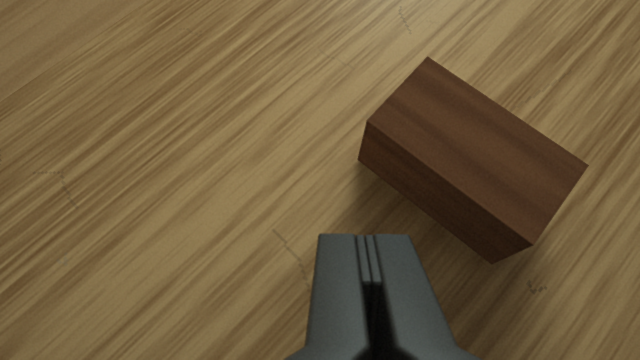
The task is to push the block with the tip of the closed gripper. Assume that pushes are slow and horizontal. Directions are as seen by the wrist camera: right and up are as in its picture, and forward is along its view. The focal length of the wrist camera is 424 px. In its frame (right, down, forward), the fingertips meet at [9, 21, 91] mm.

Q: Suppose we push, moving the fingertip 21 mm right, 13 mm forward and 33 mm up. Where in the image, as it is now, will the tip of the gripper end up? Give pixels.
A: [441, 129]

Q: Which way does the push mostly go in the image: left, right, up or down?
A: up

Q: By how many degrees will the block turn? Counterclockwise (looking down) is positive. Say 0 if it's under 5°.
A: -42
